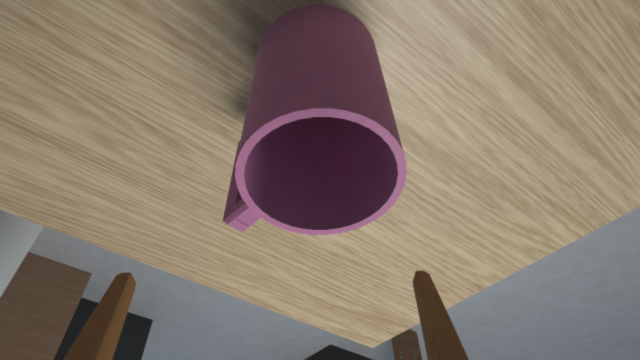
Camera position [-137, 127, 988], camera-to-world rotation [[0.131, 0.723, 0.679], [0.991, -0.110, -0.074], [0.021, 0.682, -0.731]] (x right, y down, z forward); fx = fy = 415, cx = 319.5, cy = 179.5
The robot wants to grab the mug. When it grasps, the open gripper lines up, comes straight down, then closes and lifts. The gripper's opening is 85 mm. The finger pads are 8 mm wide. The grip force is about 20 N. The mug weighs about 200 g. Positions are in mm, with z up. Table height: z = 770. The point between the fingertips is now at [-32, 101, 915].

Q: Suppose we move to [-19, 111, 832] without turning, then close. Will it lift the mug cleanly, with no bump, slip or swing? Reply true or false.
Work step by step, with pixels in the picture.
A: Open fingertips: [221, 138] and [402, 139]
Their height above the table: 62 mm
Way in: clear.
The fingers overlap it by 35 mm from their tips.
Width at the pads: 67 mm
Once gripped, the pads press on it head-on.
Weight: about 200 g
Center of mass: [309, 114], 4 mm horizontally from the middle of where it's gripped
The pads can hold that.
Answer: true
